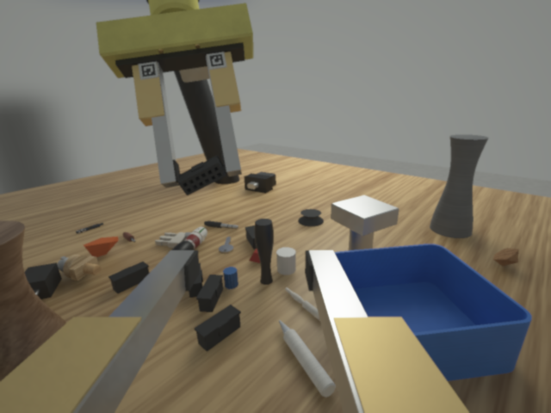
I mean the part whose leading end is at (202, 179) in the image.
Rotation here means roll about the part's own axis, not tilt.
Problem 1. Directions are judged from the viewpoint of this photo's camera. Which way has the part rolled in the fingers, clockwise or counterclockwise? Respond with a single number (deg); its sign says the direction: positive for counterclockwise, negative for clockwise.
17
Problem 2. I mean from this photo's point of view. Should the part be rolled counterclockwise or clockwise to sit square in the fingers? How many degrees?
Clockwise, 17°
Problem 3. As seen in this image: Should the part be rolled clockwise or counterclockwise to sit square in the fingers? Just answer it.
Clockwise
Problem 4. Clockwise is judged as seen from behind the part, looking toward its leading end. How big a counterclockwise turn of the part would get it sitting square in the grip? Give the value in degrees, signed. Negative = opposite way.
17
